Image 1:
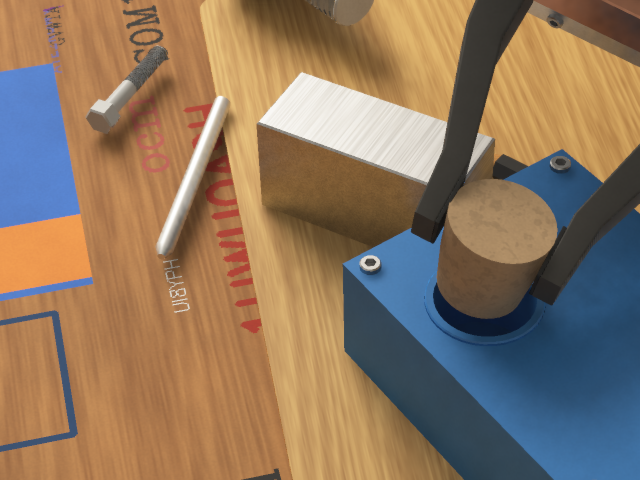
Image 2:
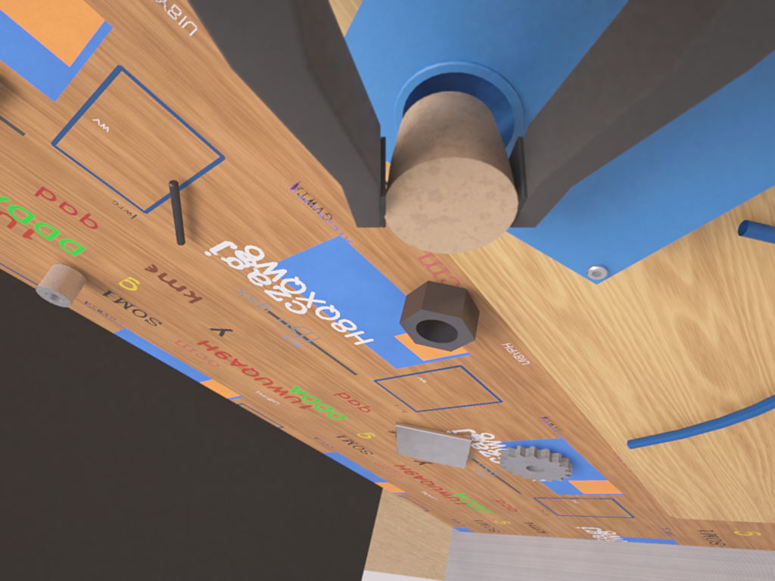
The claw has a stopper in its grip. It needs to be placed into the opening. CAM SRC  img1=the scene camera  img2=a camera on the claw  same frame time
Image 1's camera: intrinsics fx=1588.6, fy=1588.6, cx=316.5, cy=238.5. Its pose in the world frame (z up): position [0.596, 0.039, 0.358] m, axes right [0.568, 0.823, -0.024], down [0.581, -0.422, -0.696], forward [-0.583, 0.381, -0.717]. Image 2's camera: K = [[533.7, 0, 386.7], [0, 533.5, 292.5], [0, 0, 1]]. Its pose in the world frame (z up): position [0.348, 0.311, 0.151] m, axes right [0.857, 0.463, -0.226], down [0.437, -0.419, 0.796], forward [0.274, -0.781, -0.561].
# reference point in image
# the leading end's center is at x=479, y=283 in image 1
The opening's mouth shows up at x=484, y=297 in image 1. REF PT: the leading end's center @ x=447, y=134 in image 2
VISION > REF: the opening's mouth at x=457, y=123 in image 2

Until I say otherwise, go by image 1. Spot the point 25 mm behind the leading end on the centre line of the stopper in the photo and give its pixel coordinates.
x=501, y=223
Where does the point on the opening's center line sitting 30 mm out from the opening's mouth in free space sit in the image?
x=491, y=218
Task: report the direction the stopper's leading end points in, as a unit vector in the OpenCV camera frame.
[-0.15, 0.64, 0.75]
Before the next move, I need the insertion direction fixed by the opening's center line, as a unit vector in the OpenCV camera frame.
[0.02, 0.70, 0.72]
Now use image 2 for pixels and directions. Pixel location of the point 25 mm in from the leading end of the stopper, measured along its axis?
x=449, y=206
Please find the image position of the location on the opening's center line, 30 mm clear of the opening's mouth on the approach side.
x=436, y=209
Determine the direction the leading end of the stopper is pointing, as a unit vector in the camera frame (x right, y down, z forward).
[0.04, -0.80, 0.59]
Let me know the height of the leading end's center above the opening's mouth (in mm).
4.6 mm
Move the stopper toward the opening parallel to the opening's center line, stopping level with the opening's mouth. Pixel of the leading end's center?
x=450, y=123
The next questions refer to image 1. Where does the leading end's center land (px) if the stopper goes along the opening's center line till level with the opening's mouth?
x=478, y=295
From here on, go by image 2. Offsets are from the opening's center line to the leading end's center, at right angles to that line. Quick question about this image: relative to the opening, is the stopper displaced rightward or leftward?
It's displaced leftward.
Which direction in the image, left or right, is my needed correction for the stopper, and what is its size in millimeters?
Right, 1.8 mm
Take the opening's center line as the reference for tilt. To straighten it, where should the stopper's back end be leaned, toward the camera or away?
It should be leaned away from the camera.
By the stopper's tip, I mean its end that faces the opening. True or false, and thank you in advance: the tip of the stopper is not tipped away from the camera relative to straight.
False
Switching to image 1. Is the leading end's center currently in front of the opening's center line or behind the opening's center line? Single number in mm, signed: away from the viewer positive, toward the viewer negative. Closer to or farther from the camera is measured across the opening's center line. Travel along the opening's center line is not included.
0.6
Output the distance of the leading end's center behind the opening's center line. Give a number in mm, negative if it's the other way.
0.6
